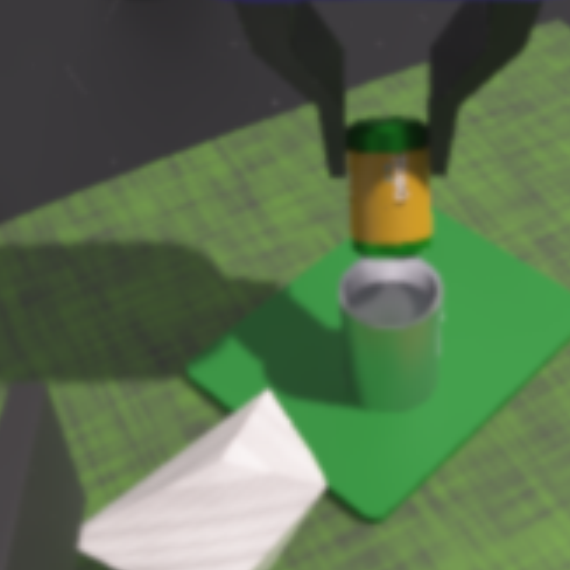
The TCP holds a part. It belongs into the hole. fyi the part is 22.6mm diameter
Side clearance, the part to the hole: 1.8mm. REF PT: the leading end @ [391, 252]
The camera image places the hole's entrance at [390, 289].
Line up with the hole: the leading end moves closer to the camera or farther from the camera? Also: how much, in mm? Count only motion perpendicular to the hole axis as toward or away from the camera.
6 mm closer
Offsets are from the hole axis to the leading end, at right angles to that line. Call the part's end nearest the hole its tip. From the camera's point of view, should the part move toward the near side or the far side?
Toward the near side.
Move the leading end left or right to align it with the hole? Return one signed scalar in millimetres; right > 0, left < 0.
0
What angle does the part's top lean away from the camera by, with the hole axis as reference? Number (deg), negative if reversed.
+31.4
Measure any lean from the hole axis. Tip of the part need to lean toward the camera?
No
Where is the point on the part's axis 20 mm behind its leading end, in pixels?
[388, 182]
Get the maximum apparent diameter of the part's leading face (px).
66
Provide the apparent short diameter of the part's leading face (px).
16
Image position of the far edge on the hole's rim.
[390, 256]
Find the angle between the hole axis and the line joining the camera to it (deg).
42.5
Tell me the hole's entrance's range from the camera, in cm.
30.9 cm
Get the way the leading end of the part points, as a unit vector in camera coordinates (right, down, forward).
[0.04, 0.94, 0.34]
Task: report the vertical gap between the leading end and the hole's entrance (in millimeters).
9
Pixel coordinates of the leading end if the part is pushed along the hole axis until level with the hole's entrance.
[391, 274]
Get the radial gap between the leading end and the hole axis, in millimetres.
6
